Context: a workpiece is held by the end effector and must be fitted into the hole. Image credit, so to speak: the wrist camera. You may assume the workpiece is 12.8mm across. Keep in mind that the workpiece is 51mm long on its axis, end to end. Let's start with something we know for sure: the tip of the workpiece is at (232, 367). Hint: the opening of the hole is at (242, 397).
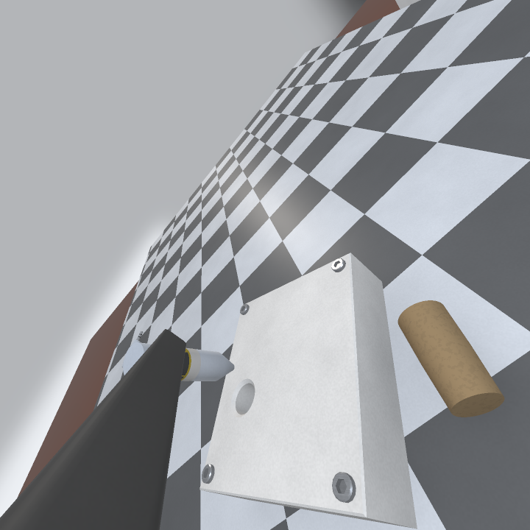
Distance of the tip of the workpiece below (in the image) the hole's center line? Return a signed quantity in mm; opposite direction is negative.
-10.0

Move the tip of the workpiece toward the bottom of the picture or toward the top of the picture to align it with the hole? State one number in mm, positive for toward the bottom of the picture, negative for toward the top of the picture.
10.0

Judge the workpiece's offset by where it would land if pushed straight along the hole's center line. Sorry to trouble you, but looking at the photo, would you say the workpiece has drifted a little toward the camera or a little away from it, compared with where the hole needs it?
away

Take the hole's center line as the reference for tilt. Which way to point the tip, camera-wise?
Toward the camera.

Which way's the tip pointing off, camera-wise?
Away from the camera.

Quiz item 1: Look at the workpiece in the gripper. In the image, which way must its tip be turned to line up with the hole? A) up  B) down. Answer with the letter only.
B

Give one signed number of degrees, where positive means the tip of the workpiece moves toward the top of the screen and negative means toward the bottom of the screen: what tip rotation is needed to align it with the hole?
-14

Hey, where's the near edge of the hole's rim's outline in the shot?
(250, 401)

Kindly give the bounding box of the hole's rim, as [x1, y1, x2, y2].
[232, 382, 252, 413]

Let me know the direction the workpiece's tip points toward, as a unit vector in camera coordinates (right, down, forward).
[0.59, 0.31, 0.74]

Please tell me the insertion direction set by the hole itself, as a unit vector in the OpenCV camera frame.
[0.72, 0.52, 0.46]

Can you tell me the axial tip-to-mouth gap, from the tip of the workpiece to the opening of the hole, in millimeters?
4.0 mm

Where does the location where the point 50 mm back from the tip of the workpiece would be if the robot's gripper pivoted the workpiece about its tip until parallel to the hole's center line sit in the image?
(136, 322)

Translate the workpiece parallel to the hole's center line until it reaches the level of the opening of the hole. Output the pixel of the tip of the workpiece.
(238, 370)

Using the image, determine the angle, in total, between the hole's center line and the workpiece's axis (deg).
22°
